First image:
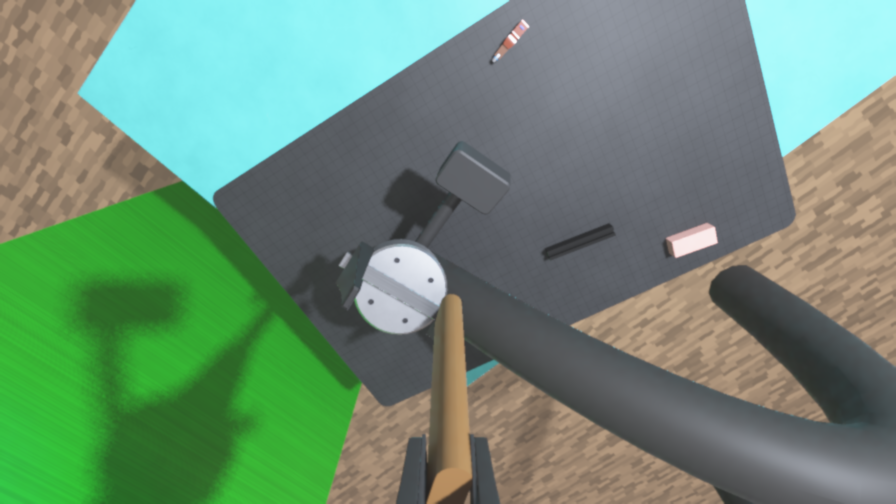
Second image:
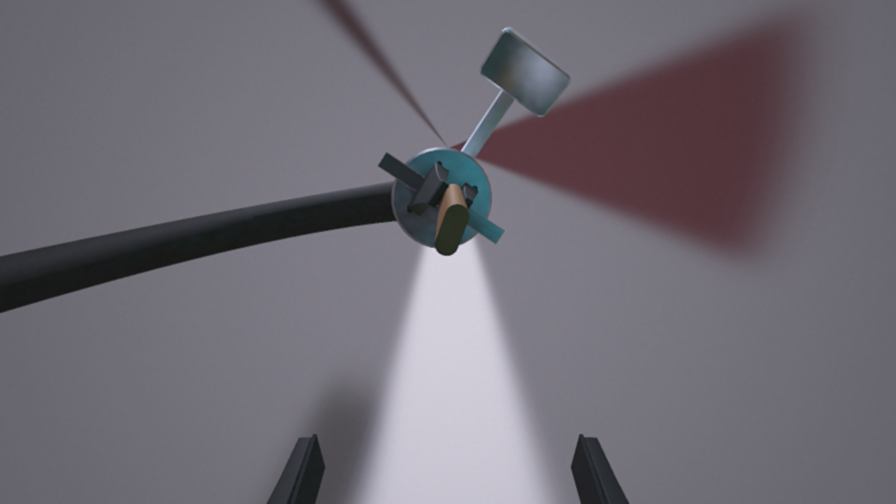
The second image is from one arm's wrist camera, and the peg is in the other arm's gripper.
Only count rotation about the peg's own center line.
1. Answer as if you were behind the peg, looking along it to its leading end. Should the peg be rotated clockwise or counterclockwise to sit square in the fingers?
counterclockwise

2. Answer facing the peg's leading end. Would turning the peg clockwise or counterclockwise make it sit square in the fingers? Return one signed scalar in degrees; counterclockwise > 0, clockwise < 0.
-14

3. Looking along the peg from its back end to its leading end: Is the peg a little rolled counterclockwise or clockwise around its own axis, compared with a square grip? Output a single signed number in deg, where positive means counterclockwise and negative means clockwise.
-14

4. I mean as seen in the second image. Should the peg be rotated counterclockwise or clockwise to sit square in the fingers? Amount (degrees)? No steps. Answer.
clockwise, 14°
